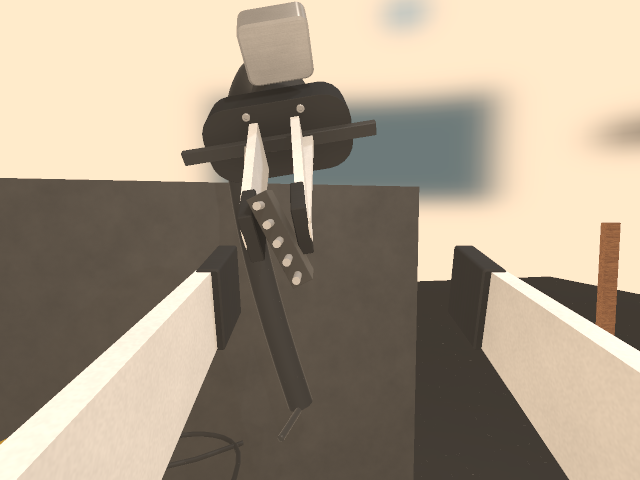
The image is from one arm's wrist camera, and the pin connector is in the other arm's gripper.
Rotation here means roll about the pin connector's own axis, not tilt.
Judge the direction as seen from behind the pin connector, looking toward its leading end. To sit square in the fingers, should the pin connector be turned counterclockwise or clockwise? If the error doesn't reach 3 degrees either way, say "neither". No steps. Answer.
counterclockwise
